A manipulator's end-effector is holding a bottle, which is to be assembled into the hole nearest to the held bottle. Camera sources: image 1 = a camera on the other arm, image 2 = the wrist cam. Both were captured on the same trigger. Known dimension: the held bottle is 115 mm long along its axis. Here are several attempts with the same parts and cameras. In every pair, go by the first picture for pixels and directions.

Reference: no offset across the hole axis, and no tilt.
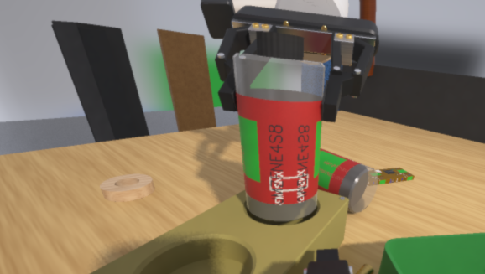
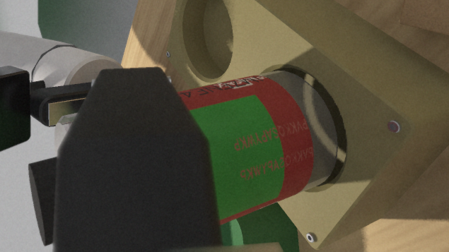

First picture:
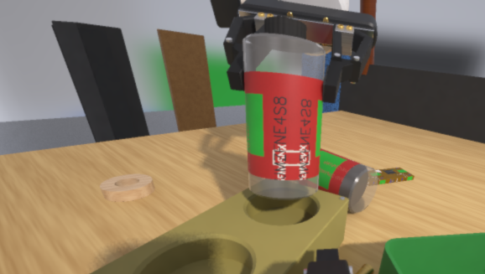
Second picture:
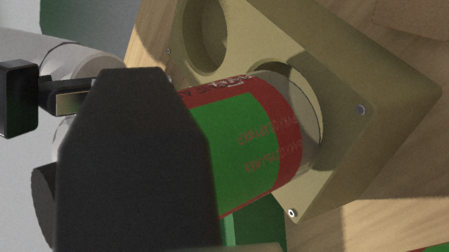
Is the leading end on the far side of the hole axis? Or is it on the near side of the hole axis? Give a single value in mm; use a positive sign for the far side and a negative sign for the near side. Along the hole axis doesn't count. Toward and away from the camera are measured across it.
8
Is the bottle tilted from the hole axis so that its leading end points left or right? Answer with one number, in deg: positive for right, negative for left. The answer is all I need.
-1
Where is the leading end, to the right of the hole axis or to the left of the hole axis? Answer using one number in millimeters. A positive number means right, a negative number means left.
1
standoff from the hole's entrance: 10 mm

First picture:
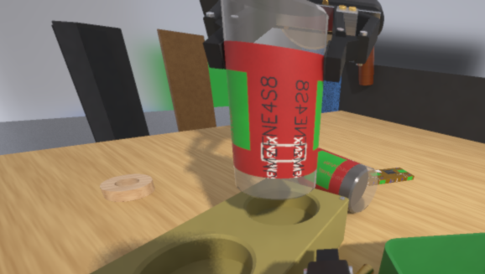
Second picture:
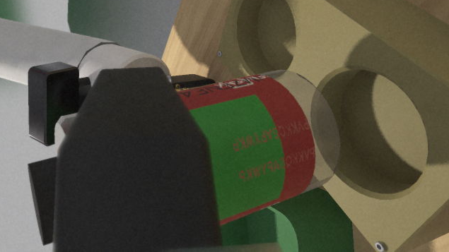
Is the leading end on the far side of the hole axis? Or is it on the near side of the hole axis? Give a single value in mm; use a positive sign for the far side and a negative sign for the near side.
-14
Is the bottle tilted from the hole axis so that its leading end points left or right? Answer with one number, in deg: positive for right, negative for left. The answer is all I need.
-1
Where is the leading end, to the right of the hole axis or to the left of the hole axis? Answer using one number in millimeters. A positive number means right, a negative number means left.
-4
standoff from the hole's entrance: 25 mm

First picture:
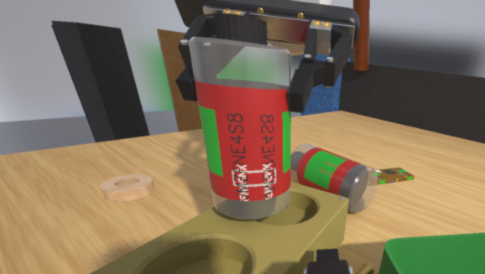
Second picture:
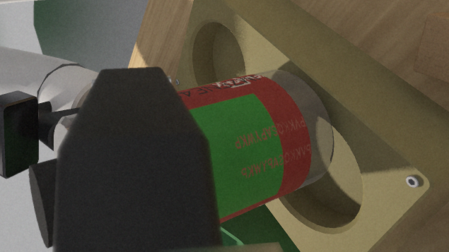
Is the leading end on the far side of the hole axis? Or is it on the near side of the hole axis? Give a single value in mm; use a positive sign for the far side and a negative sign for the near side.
-3
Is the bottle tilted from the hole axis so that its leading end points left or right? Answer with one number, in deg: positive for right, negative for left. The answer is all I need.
0
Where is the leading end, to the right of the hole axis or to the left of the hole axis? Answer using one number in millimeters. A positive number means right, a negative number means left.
-22
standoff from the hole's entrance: 5 mm

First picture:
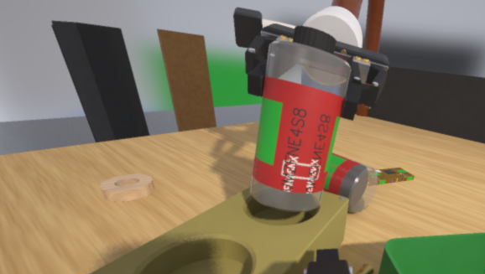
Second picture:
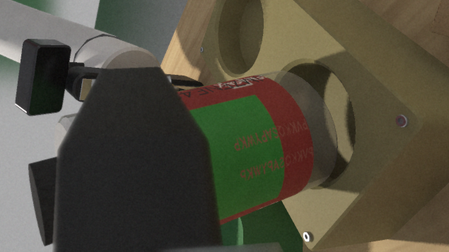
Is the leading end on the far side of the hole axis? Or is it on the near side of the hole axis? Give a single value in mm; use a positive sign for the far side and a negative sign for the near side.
-1
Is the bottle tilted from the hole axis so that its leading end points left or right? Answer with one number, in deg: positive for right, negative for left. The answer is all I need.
-10
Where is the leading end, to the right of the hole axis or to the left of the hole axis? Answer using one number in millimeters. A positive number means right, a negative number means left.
3
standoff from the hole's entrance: 6 mm
